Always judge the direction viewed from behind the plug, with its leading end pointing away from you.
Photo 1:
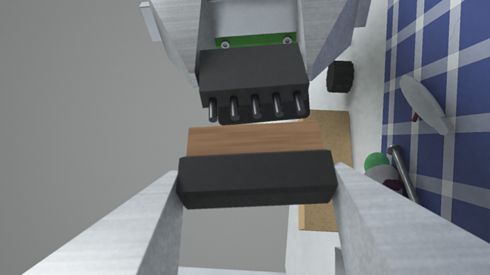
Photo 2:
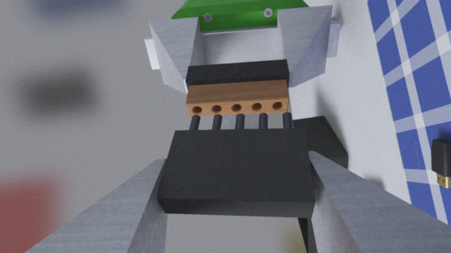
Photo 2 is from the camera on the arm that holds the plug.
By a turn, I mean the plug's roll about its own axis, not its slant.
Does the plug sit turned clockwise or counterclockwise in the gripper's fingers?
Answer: counterclockwise
